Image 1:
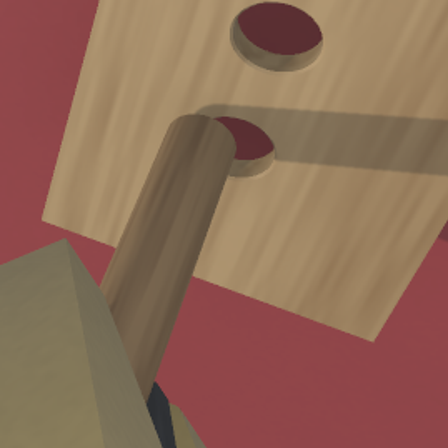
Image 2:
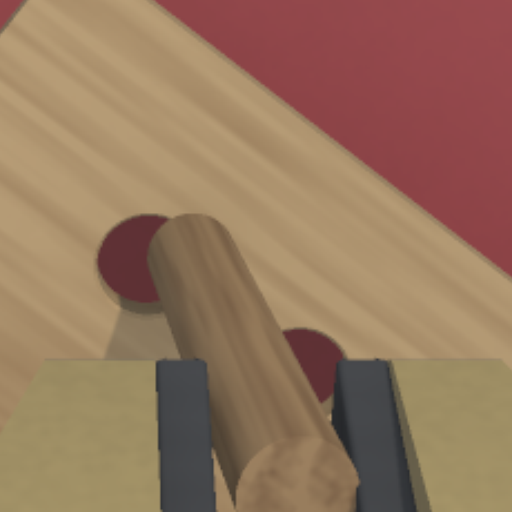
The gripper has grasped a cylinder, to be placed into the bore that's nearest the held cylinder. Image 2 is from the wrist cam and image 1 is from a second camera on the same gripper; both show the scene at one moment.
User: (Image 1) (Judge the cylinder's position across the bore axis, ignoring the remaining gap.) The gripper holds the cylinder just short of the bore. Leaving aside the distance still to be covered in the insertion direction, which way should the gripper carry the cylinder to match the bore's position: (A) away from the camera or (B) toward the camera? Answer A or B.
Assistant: A
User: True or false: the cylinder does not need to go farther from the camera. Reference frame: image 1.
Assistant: False
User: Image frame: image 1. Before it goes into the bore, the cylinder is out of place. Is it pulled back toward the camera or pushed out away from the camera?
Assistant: Pulled back
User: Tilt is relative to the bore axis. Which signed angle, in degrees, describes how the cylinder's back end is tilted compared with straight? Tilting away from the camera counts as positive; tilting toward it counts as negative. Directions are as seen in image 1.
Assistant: -3°
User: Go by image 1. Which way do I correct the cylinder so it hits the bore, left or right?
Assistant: right
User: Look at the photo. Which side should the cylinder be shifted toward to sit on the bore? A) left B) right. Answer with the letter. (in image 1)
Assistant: B
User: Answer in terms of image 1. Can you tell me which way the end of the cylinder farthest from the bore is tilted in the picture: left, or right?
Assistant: Left
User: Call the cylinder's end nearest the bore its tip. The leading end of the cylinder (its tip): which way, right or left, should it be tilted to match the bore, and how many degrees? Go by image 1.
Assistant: Left, 3°
